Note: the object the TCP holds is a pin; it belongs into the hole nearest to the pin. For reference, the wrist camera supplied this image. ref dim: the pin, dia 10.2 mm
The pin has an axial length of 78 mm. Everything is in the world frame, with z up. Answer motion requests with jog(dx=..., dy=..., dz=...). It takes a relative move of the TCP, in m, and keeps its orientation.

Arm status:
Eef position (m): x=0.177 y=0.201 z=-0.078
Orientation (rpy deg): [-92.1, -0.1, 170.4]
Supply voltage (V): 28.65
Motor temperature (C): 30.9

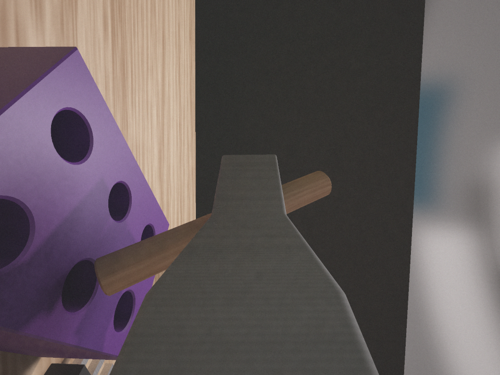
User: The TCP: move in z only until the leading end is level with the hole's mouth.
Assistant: jog(dx=0.000, dy=0.000, dz=-0.004)

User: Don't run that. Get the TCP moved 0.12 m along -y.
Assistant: jog(dx=0.000, dy=-0.120, dz=0.000)
